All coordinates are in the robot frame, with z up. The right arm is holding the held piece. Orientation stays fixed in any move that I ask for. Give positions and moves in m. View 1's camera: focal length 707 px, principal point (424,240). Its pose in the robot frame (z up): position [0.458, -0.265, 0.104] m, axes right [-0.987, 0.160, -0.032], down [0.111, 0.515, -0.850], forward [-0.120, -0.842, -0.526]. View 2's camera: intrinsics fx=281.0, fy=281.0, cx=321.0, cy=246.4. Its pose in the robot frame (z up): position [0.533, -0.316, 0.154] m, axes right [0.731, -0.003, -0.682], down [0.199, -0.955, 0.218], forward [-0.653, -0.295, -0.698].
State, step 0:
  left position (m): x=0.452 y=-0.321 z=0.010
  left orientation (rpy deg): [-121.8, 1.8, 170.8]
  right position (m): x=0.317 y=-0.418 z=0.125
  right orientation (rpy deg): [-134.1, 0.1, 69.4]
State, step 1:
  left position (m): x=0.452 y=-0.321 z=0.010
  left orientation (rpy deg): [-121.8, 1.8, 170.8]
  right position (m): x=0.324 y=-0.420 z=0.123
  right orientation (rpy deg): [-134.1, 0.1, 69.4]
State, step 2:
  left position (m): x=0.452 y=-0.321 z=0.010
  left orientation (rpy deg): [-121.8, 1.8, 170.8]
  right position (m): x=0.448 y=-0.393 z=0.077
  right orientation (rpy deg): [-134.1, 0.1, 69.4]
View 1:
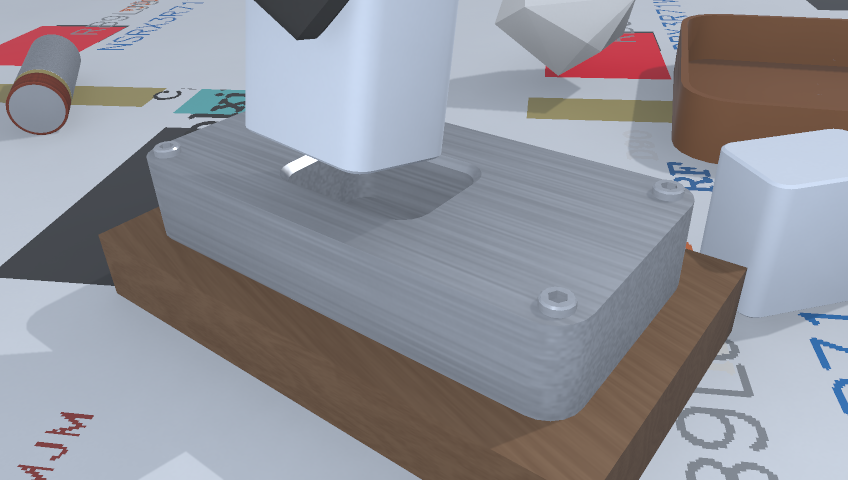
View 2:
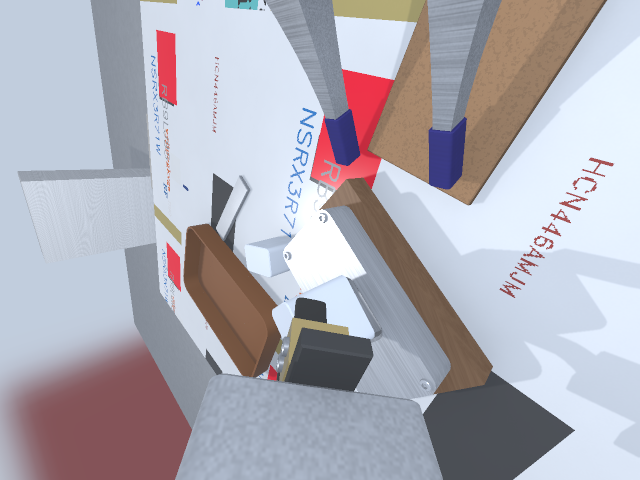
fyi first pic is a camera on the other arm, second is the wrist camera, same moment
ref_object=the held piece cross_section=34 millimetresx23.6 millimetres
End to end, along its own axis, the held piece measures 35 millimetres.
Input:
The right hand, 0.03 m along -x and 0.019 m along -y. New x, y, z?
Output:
x=0.418 y=-0.412 z=0.077

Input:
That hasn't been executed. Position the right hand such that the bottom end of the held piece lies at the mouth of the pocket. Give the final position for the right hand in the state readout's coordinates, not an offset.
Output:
x=0.440 y=-0.404 z=0.065
